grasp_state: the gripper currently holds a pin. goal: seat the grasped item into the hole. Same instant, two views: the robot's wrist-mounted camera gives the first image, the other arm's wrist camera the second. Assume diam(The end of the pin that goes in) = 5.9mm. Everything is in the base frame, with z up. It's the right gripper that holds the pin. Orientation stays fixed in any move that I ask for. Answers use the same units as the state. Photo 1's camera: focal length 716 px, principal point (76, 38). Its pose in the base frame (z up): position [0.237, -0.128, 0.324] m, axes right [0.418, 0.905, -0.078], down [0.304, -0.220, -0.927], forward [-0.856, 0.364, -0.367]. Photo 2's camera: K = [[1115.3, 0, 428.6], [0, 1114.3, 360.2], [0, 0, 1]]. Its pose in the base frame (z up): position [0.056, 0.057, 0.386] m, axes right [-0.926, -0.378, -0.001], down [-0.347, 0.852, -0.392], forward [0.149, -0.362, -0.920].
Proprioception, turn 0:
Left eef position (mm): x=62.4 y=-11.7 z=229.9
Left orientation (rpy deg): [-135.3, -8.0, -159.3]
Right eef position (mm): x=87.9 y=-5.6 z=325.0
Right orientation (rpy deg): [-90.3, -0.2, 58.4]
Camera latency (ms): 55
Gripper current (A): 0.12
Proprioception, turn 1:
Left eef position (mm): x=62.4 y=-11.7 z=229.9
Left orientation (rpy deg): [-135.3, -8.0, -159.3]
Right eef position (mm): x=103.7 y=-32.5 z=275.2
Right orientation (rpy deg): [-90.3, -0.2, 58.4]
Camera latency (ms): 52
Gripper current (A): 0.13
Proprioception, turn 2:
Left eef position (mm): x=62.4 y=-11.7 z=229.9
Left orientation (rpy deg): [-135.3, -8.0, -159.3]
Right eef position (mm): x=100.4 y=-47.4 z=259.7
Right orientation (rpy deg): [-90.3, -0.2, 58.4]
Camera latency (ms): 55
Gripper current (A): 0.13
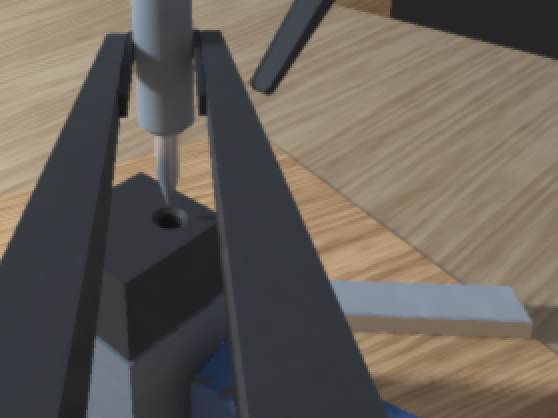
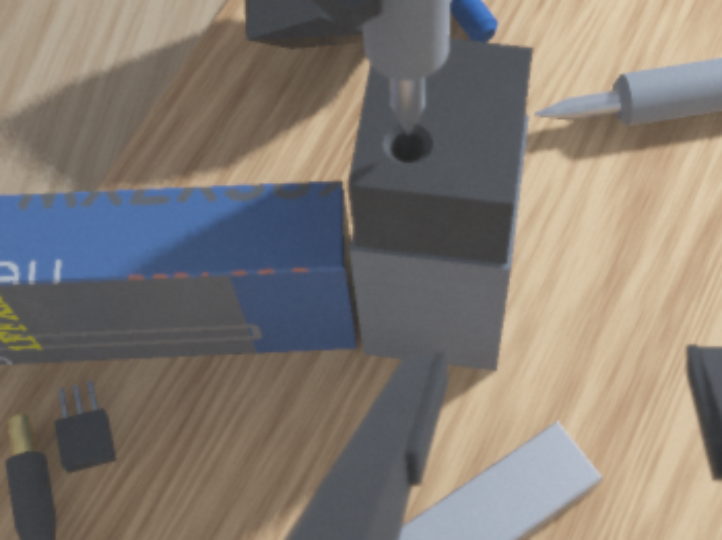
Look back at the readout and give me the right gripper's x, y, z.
x=100.4 y=-47.4 z=259.7
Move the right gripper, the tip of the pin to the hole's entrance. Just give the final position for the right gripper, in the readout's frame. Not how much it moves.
x=100.7 y=-47.6 z=255.8
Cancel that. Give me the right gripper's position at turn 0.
x=87.9 y=-5.6 z=325.0
